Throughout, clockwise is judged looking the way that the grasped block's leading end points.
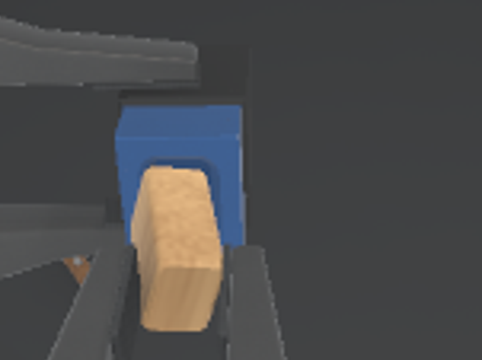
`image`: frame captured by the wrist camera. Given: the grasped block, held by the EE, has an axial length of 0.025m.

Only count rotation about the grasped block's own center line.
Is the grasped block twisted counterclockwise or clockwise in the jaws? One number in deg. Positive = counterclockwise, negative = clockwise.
-17.3
